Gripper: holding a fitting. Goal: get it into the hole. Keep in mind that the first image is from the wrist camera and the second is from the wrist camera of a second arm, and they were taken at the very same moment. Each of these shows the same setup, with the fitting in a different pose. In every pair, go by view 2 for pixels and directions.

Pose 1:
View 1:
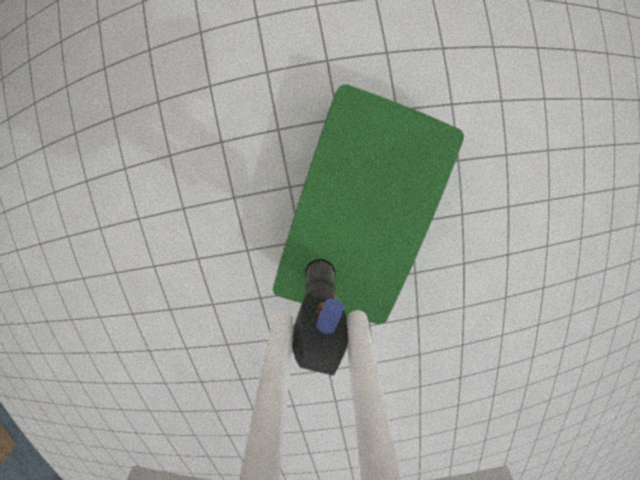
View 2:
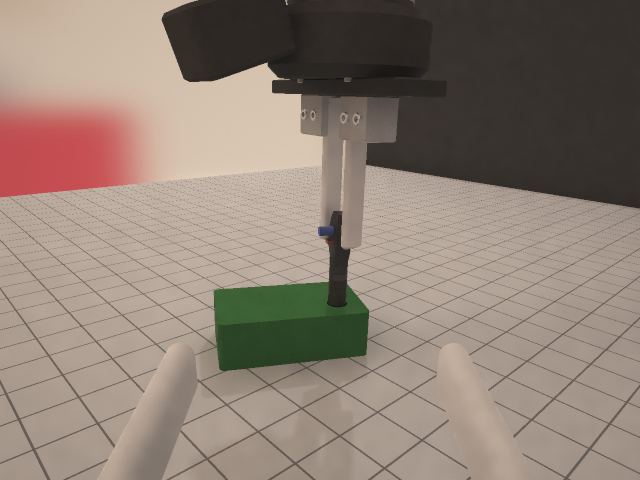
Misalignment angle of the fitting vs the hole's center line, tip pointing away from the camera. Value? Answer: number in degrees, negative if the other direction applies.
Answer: 0.0
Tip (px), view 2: [336, 302]
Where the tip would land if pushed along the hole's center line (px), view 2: [336, 303]
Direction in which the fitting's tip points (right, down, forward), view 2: [-0.03, 0.96, 0.30]

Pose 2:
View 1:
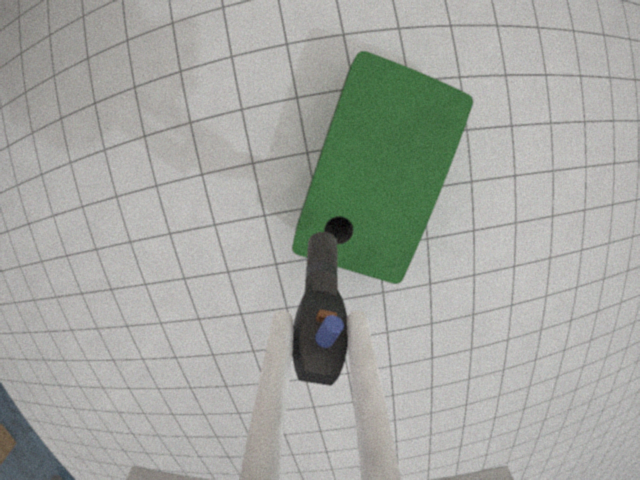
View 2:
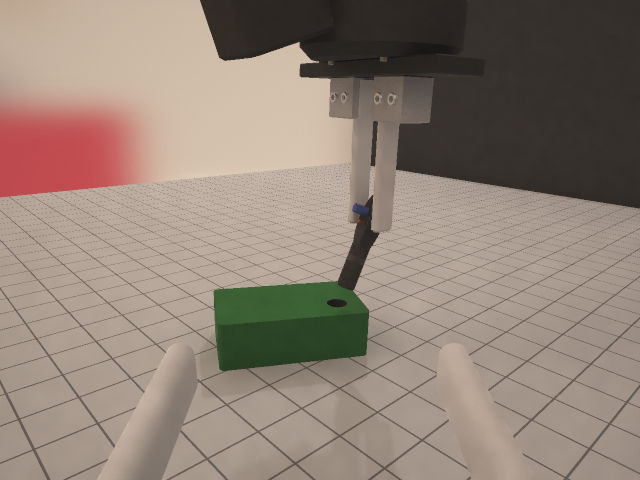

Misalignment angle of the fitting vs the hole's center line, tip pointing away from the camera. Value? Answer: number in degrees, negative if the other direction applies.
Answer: -12.1
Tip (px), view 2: [345, 287]
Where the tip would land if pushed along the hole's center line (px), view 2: [344, 306]
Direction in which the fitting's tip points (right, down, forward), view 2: [-0.35, 0.93, 0.10]
